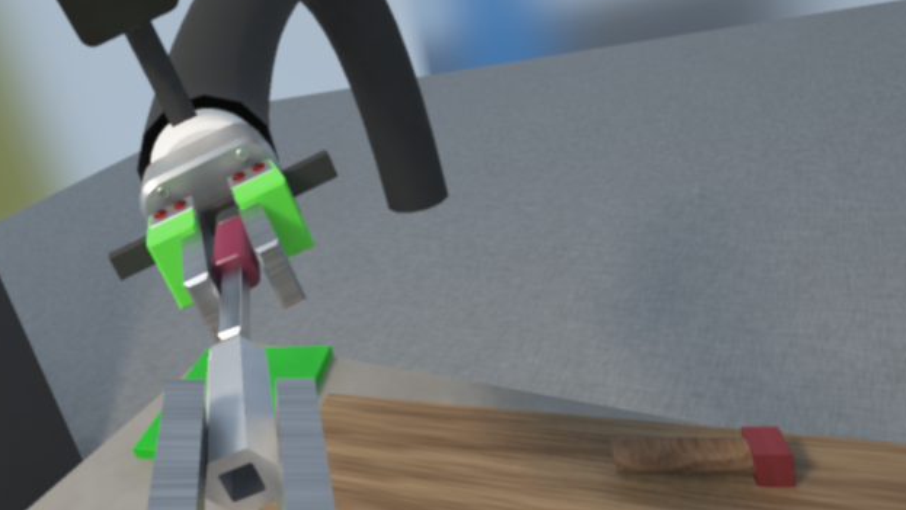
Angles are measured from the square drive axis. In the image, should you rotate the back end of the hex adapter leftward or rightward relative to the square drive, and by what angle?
Leftward, 2°
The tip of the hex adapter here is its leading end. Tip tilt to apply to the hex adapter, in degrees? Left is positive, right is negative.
-2°
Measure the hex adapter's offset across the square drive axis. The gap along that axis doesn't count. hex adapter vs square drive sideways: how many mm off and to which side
0.7 mm, right
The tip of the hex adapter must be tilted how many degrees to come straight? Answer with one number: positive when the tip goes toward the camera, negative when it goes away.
+4°
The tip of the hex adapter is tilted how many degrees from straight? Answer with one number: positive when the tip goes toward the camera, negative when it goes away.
-4°
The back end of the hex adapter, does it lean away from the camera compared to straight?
No
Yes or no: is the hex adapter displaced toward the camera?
Yes
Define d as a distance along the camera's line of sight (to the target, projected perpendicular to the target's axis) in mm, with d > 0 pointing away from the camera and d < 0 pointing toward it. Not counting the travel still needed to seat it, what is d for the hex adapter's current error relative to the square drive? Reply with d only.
-2.3
